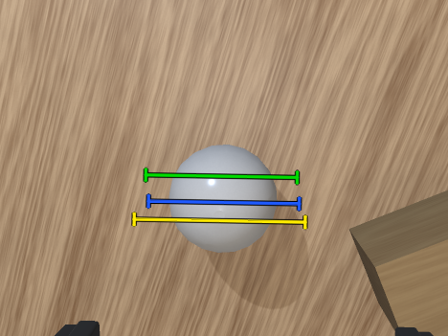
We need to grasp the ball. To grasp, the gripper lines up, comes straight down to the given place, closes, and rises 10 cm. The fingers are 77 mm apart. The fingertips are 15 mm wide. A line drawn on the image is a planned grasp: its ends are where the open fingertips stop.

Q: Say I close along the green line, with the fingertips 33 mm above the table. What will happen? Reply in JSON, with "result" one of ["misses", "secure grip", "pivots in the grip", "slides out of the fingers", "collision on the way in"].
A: {"result": "secure grip"}
